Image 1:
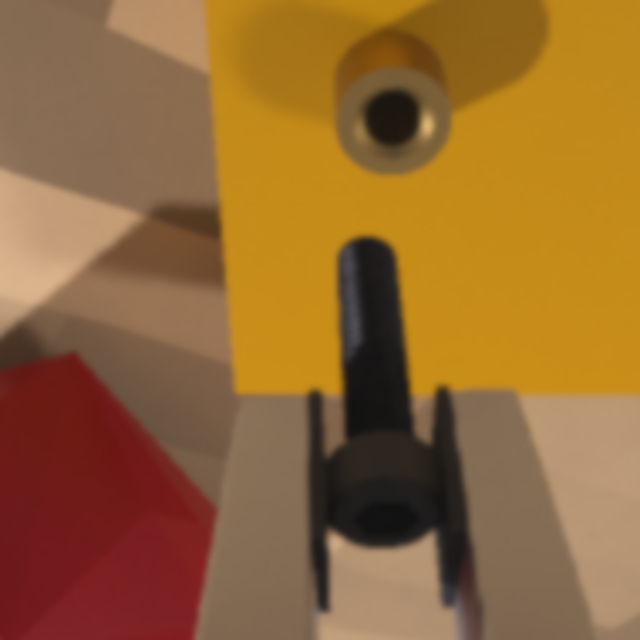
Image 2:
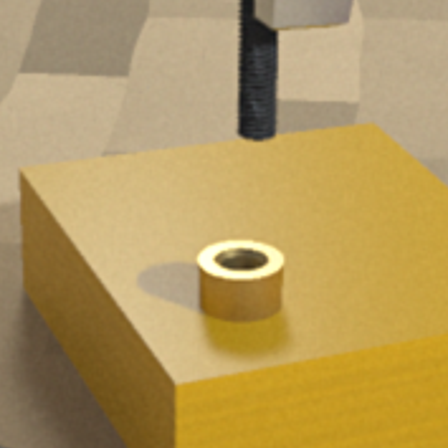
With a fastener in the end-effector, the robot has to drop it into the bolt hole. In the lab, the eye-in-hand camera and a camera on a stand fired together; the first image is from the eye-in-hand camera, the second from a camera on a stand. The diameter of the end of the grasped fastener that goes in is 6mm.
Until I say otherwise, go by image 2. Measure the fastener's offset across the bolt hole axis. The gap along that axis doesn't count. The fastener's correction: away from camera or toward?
Away from the camera.

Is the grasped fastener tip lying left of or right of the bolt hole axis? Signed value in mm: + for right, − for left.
2.0

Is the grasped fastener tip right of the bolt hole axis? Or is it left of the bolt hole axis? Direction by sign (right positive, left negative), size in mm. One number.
2.0
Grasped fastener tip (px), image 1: [366, 259]
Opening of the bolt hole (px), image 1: [393, 124]
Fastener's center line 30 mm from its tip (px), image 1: [385, 510]
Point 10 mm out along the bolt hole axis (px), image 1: [400, 178]
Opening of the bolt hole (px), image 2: [241, 259]
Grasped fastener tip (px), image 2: [256, 134]
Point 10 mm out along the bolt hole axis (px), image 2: [242, 200]
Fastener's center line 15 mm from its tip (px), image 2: [258, 38]
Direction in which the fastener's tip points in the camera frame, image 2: [-0.08, 0.90, 0.43]
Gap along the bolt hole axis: 22.4 mm
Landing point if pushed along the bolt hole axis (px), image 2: [254, 270]
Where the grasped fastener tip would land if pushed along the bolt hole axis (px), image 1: [356, 127]

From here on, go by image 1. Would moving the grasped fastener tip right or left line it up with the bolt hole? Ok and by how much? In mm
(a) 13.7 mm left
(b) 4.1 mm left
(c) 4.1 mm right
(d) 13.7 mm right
c

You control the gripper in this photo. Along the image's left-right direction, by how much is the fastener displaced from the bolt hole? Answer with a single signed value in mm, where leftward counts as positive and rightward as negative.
+4.1 mm
